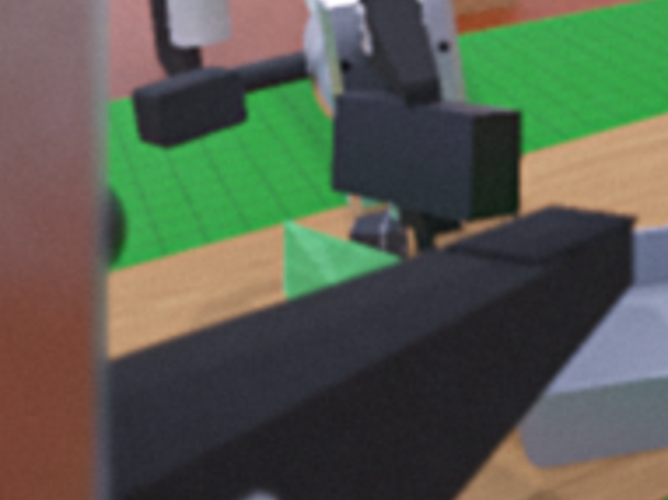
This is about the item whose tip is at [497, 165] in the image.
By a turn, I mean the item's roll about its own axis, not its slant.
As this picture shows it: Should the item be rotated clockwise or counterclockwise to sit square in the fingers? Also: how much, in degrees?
14.1° counterclockwise
